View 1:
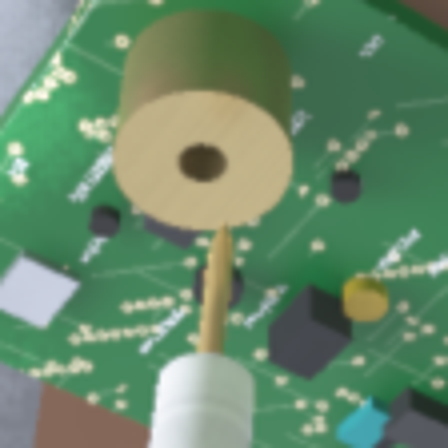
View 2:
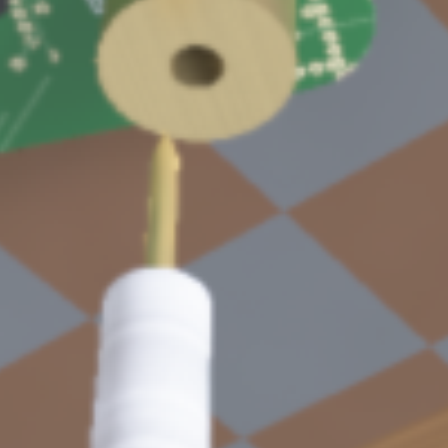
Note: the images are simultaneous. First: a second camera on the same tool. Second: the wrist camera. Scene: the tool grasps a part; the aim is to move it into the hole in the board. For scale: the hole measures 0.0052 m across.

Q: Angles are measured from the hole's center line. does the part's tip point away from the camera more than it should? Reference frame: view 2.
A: yes
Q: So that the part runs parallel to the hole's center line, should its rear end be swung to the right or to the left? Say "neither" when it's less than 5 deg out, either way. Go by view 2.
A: neither
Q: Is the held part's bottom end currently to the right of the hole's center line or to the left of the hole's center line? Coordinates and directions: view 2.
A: left
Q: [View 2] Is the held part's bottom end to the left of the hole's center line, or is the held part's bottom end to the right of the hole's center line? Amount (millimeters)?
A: left, 2 mm
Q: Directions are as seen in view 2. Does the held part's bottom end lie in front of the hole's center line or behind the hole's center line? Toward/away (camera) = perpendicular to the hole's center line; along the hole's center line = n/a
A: behind
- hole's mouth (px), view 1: [202, 163]
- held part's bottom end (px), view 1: [224, 223]
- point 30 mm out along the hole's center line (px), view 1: [187, 375]
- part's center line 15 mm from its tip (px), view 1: [212, 332]
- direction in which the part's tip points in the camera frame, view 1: [0.04, -0.68, 0.73]
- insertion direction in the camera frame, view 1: [0.00, -0.67, 0.74]
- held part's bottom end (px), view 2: [166, 133]
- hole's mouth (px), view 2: [197, 67]
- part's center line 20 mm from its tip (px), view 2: [157, 292]
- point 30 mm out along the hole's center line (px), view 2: [185, 307]
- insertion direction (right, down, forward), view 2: [0.00, -0.67, 0.74]
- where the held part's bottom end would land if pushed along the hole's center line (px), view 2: [170, 75]
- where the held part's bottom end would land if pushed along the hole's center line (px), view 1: [227, 172]
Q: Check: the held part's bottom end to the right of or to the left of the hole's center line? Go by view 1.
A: right
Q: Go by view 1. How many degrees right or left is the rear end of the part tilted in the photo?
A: 2° left.
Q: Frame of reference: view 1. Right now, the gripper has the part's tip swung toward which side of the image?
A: Right
